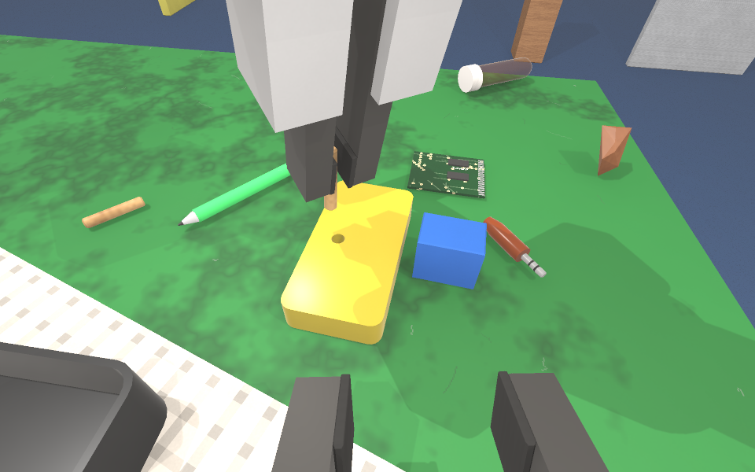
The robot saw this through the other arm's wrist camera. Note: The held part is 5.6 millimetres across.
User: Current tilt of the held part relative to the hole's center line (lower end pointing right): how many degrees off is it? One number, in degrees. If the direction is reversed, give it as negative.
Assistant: -3.8
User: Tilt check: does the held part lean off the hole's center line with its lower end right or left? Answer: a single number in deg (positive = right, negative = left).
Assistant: -3.8
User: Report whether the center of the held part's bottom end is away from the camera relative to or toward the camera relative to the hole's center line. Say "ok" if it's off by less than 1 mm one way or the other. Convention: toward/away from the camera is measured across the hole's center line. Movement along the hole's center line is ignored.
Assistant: Away
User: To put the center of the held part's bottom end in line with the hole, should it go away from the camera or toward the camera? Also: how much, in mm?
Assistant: Toward, 3.7 mm
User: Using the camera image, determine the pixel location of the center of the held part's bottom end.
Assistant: (330, 207)
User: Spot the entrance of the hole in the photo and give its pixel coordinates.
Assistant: (338, 238)
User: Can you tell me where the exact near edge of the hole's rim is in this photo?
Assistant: (338, 243)
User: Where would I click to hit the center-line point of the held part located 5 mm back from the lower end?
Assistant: (330, 198)
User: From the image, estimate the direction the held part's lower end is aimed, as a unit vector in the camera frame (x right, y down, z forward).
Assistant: [-0.08, 0.76, 0.64]
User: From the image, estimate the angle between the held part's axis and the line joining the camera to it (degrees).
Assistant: 53.6 deg
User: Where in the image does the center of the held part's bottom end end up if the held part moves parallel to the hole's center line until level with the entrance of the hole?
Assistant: (332, 233)
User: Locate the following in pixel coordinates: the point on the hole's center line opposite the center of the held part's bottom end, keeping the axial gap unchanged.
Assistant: (336, 212)
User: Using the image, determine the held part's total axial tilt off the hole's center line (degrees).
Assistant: 6.8 deg
